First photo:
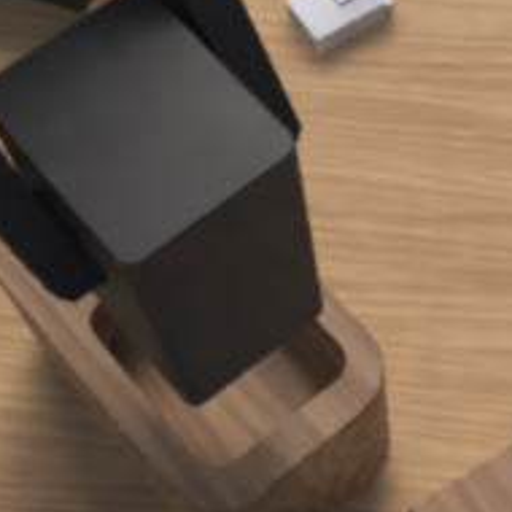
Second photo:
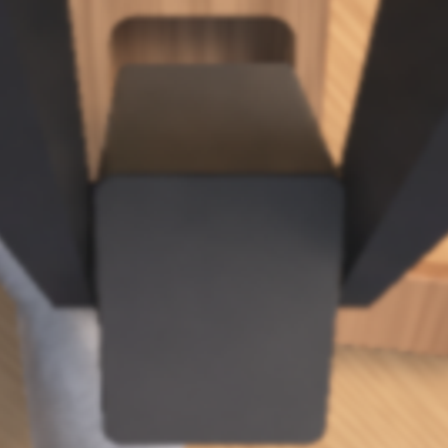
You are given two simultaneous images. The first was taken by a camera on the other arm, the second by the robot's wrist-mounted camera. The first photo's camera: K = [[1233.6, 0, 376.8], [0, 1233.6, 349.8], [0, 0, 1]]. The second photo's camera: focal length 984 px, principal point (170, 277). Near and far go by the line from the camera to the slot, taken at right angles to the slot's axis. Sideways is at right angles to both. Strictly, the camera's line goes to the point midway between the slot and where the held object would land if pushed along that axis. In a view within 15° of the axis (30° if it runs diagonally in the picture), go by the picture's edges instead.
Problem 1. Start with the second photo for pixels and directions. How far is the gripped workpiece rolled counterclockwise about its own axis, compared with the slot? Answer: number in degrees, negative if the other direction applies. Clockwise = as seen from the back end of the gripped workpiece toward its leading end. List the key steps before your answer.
Across its leading end, its midline runs from (117, 174) to (291, 174)
Matched to the slot, that would run from (117, 174) to (291, 174)
So it's rolled about 0°
Answer: 0

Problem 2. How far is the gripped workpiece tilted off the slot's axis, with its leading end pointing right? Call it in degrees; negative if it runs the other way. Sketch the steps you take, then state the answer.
Leading end at (204, 174)
30 mm back along its center line: (211, 256)
If it were straight, that would be at (211, 256)
The difference has a component of 0.0 px left
At about 7.68 px/mm, that's 0.0 / 7.68 = 0.0 mm
Its back end leans asin(0.0 / 30) = 0° that way
Answer: 0

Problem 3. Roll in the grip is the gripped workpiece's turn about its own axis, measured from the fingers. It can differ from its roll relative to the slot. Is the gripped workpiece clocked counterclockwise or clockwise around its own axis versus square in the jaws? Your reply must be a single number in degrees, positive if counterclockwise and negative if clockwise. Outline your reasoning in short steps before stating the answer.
Across its leading end, its midline runs from (117, 174) to (291, 174)
Square in the fingers, that would run from (117, 174) to (291, 174)
So it's rolled about 0°
Answer: 0

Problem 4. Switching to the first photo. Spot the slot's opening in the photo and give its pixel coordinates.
(216, 339)

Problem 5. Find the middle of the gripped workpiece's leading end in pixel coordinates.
(195, 284)

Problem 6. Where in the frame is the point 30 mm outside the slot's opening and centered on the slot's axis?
(186, 260)

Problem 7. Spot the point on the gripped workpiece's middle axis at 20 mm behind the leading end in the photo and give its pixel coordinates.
(172, 222)

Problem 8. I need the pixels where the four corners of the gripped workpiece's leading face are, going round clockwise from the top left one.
(64, 260), (197, 166), (330, 308), (193, 413)

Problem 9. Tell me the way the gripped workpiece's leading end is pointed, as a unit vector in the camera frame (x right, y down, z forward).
[0.04, 0.40, 0.91]

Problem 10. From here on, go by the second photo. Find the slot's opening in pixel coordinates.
(200, 131)

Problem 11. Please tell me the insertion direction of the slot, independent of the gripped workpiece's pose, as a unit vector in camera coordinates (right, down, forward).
[0.00, -0.45, 0.89]

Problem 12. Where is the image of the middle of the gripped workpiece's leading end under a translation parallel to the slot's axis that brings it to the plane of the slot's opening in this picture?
(200, 131)

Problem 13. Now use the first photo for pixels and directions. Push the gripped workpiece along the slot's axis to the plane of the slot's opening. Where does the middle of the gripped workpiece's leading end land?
(216, 339)
